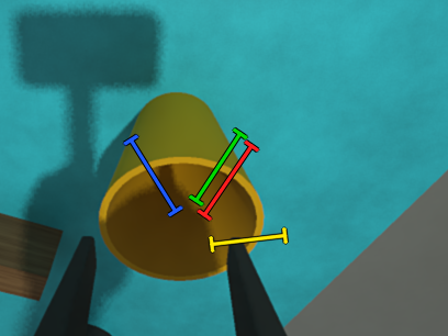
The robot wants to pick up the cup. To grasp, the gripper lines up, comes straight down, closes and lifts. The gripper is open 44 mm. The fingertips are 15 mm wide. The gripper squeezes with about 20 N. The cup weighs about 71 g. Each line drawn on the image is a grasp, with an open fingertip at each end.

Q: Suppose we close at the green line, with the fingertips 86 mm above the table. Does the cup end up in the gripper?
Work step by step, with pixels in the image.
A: Open fingertips: (196, 200) and (240, 133)
Way in: clear.
The fingers overlap it by 7 mm from their tips.
Width at the pads: 5 mm
Once gripped, the pads press on it head-on.
Weight: about 71 g
Center of mass: (177, 164), 39 mm horizontally from the middle of where it's gripped
The pads can hold that.
Answer: Yes
